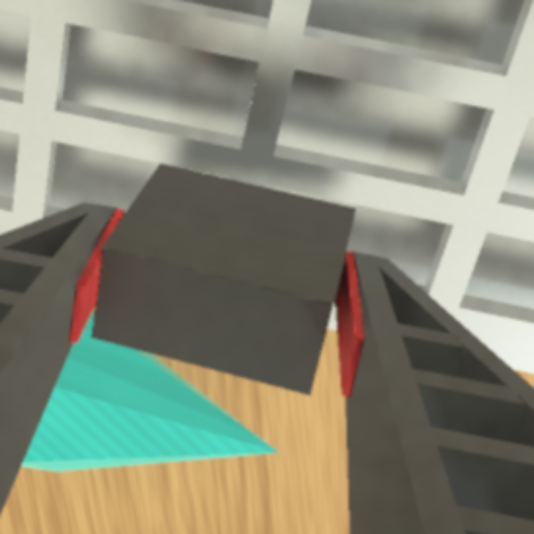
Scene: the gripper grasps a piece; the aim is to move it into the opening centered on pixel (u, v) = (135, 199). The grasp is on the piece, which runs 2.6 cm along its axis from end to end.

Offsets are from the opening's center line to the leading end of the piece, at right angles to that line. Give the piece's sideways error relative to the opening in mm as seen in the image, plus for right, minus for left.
+16.3 mm
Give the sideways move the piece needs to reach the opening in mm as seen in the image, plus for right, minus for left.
-16.3 mm
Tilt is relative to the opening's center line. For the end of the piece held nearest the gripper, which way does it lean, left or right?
left
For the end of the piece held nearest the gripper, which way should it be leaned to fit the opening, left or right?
right
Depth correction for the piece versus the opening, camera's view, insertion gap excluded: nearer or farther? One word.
farther
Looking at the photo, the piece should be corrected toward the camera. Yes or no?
No
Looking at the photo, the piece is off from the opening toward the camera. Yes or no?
Yes
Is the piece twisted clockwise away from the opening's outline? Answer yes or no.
No
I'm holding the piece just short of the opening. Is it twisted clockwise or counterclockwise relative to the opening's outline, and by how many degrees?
Counterclockwise, 2.0 degrees.
